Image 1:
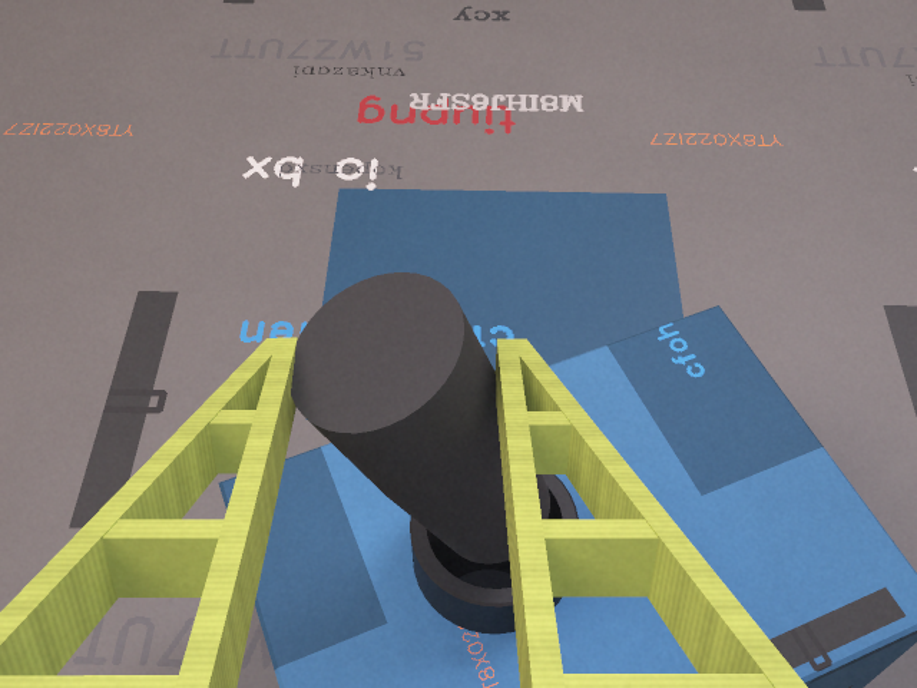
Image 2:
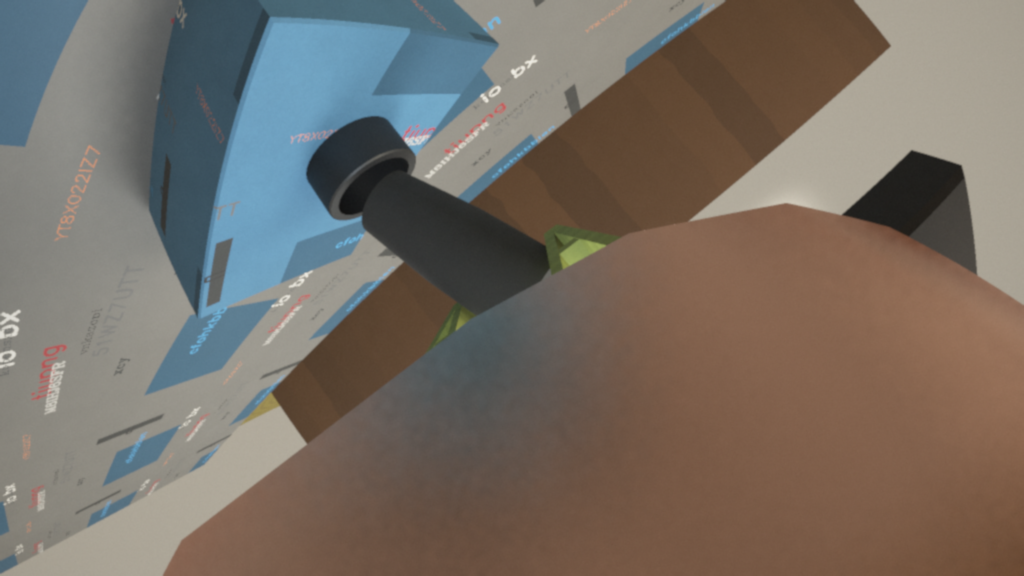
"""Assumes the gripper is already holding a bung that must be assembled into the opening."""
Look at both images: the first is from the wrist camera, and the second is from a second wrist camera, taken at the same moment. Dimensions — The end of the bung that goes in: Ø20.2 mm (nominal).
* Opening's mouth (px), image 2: (374, 187)
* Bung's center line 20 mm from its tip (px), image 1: (445, 444)
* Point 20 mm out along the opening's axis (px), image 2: (420, 250)
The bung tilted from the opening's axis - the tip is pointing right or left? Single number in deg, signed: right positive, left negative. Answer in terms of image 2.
-18
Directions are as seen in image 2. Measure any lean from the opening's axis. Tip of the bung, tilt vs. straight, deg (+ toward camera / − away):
-7°
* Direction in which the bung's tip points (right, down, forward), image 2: [-0.84, -0.53, 0.14]
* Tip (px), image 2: (385, 201)
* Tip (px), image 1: (494, 508)
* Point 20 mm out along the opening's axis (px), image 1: (498, 457)
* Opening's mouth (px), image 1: (494, 523)
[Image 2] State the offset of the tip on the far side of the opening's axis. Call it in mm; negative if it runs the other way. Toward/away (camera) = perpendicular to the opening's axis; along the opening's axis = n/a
-0.1
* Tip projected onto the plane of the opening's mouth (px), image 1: (493, 523)
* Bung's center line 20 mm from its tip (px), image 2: (451, 243)
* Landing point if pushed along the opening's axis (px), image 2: (374, 186)
